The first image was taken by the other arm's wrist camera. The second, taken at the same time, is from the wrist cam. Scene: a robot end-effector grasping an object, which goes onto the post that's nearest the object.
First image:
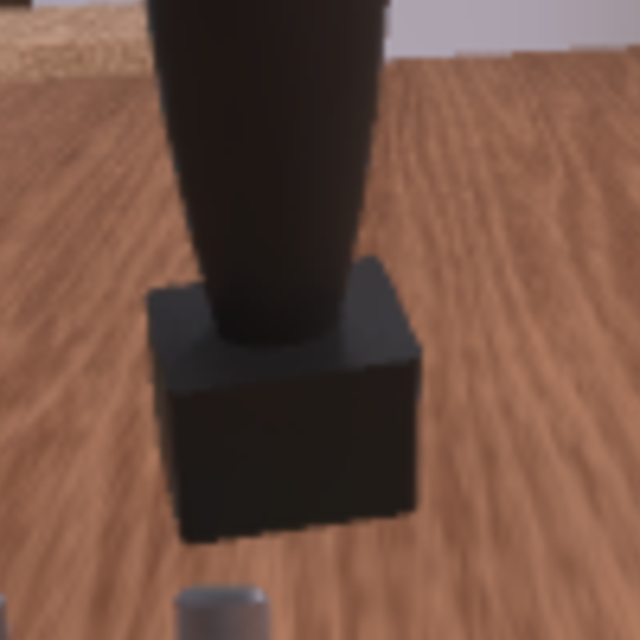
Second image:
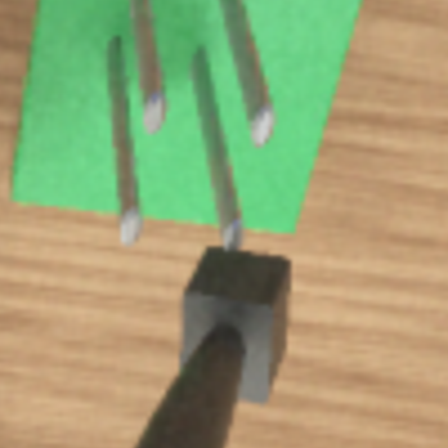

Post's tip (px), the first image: (221, 588)
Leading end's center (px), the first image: (283, 477)
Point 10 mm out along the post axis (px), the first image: (217, 452)
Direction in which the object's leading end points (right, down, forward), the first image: [0.13, 0.75, 0.65]
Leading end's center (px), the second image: (246, 299)
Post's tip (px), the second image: (234, 241)
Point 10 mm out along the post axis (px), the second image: (242, 283)
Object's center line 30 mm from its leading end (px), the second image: (192, 425)
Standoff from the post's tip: 8 mm
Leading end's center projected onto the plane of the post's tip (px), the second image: (240, 267)
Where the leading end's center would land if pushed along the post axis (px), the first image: (285, 578)

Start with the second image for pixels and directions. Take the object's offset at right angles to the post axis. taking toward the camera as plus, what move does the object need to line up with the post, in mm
+5 mm

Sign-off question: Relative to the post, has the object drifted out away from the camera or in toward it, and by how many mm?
Out away from the camera, 5 mm

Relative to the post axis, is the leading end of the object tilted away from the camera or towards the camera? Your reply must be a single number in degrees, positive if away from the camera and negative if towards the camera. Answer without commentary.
8

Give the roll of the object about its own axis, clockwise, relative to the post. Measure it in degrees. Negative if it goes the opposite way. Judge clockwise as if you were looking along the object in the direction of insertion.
-11

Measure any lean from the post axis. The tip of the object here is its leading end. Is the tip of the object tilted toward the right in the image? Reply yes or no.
yes

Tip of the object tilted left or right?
Right

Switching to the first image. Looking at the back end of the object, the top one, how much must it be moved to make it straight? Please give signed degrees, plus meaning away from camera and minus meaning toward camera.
+20°

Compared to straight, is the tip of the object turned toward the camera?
No
